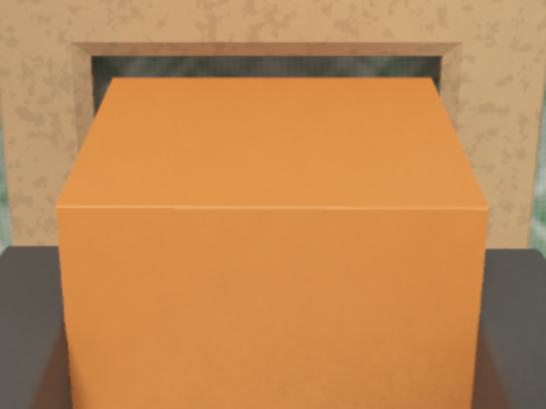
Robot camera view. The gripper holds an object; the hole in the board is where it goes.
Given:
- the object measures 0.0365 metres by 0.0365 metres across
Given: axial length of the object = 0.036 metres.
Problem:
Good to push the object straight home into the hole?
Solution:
Yes. It's lined up and straight, so push it straight in.
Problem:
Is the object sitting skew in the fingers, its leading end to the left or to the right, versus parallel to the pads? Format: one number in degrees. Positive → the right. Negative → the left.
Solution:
0
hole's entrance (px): [265, 220]
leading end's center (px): [270, 222]
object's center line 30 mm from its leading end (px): [270, 353]
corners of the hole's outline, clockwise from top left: [88, 58], [444, 58], [423, 365], [107, 362]
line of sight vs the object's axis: 25°
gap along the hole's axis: 1 mm
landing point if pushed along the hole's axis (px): [270, 217]
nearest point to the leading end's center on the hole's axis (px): [265, 225]
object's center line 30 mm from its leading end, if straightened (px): [270, 353]
